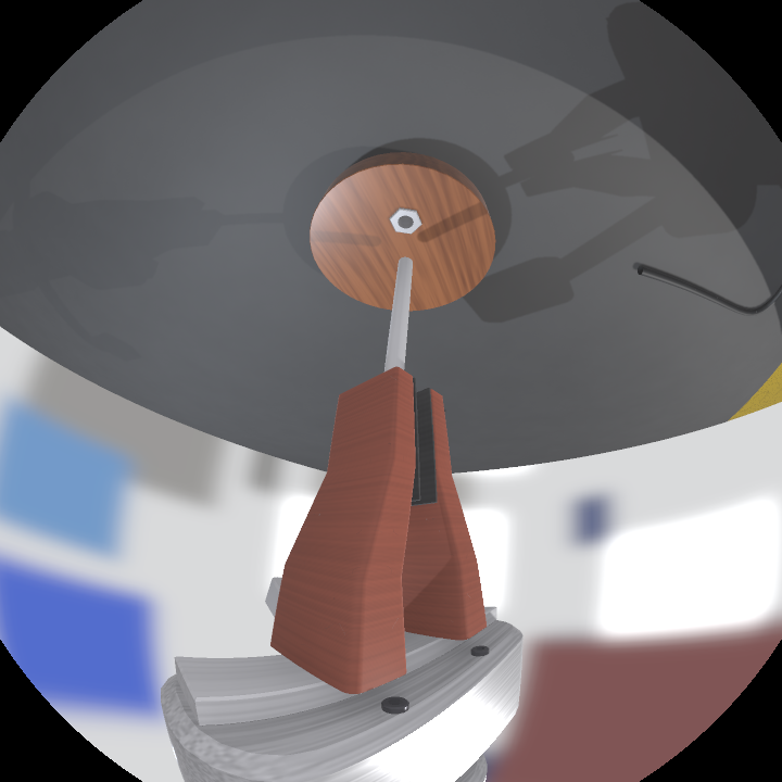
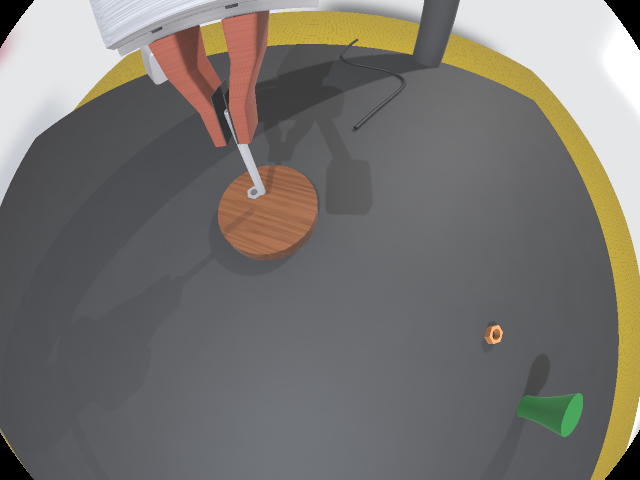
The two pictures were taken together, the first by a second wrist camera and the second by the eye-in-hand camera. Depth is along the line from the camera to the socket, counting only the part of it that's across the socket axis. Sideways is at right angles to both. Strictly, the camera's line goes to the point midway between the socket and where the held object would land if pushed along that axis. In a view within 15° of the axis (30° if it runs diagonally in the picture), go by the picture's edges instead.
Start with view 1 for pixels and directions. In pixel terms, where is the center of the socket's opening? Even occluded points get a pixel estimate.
[405, 222]
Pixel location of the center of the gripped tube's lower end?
[405, 262]
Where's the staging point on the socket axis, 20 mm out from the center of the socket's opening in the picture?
[403, 247]
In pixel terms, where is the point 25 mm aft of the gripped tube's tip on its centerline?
[401, 302]
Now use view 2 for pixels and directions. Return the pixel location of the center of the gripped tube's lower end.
[261, 191]
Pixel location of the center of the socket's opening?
[253, 192]
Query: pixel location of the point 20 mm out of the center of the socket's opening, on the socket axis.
[248, 178]
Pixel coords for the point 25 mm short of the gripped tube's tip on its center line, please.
[253, 172]
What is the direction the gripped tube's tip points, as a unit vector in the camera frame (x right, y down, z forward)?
[0.03, 0.38, 0.92]
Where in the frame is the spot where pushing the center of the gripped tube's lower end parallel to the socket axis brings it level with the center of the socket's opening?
[264, 199]
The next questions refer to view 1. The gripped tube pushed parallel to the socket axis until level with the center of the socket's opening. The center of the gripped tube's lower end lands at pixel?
[406, 246]
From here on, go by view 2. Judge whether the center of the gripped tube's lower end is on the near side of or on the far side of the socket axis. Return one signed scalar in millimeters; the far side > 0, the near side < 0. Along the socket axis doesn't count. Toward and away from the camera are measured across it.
-12
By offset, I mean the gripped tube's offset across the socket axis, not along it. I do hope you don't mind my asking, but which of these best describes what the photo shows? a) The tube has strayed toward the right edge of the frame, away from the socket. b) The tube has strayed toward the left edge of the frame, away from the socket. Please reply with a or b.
a
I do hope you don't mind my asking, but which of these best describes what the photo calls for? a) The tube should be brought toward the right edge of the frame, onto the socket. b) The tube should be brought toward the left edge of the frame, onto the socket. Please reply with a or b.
b
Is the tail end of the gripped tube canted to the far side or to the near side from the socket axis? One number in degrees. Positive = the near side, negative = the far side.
-1
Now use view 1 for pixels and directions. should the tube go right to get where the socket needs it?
no
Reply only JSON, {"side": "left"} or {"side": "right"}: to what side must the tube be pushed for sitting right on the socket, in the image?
{"side": "left"}
